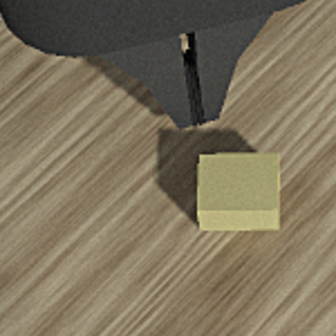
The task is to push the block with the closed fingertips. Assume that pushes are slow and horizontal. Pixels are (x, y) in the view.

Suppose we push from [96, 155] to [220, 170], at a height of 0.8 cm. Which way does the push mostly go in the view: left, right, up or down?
right

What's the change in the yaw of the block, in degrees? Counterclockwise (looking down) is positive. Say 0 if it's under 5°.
-27
